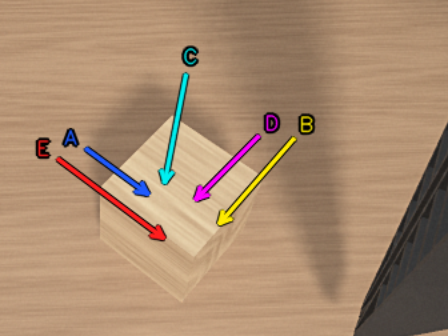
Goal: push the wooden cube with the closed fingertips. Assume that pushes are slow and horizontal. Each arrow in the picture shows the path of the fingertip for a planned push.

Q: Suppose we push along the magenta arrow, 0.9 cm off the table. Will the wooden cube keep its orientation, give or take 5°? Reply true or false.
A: true
